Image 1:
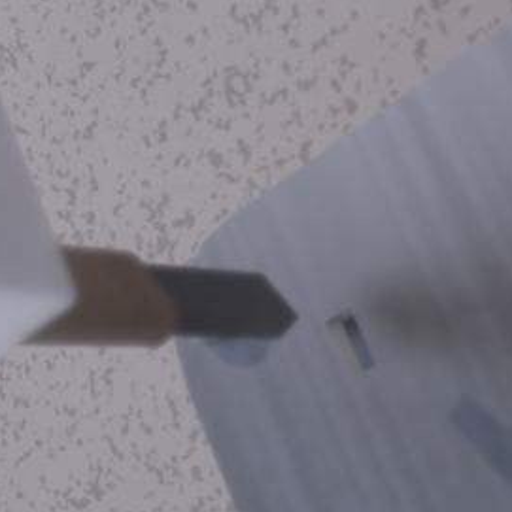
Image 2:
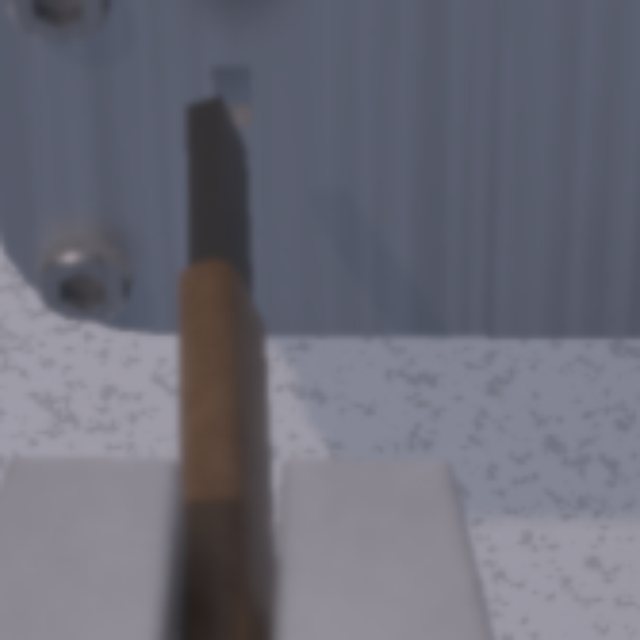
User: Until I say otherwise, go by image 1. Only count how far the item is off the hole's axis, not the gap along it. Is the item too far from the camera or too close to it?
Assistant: Too far from the camera, by 1.8 mm.
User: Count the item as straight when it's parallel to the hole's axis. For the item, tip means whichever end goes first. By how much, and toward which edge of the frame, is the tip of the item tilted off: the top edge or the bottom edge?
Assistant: 2° toward the bottom edge
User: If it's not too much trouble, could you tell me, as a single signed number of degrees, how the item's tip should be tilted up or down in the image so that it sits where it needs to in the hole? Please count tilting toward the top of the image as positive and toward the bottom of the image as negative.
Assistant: +2°
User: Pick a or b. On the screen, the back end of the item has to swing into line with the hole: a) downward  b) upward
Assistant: a
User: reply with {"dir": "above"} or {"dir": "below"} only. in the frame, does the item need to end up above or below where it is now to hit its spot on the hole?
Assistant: {"dir": "below"}
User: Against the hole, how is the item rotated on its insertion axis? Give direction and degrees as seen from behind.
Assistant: Anticlockwise 18°
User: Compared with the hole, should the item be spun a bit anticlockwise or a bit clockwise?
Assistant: clockwise
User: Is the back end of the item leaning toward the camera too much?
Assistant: Yes
